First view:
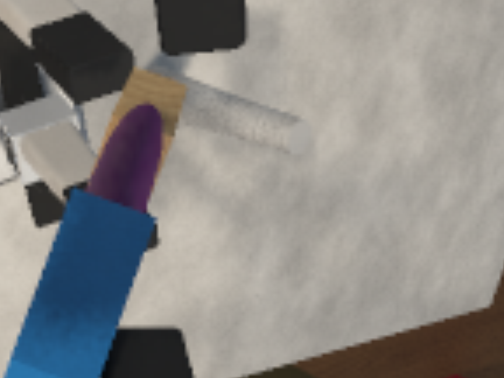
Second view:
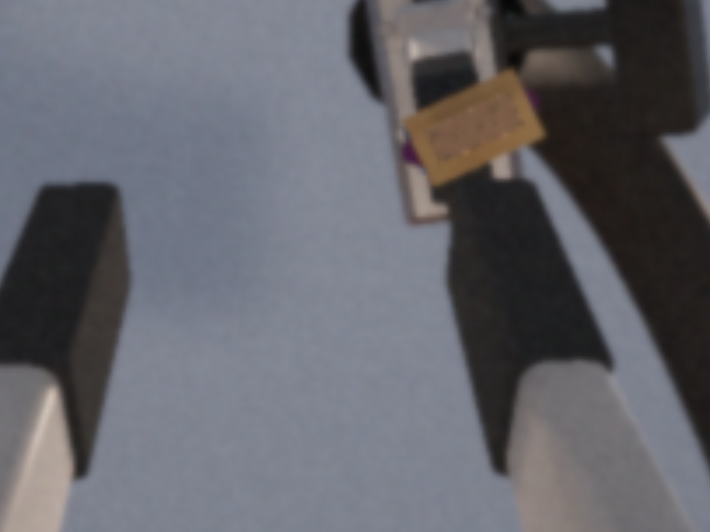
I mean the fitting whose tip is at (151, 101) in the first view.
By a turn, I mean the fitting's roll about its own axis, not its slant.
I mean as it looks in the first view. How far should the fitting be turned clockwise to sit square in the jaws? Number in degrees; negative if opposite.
-16.3
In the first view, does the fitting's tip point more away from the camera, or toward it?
Away
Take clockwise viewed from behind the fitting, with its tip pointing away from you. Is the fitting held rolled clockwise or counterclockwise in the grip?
Clockwise
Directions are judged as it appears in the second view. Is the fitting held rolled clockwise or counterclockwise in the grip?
Counterclockwise
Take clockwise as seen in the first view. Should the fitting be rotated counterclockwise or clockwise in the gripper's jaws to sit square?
Counterclockwise
